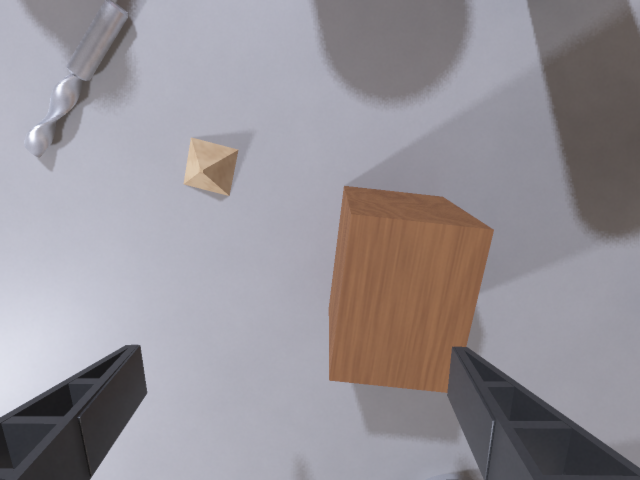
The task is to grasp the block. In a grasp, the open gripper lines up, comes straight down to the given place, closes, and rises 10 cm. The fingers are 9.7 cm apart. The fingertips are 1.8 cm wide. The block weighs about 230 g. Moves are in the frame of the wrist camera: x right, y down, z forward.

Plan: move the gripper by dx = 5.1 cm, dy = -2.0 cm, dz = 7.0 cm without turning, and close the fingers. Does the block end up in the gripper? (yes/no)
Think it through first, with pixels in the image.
Open fingertips: [309, 284] and [507, 284]
Their height above the table: 5.9 cm
Way in: clear.
The fingers overlap it by 1.9 cm from their tips.
Width at the pads: 6.2 cm
Once gripped, the pads press on it about 5° from head-on.
Weight: about 230 g
Center of mass: [392, 277], 0.4 cm horizontally from the middle of where it's gripped
The pads can hold that.
Answer: yes
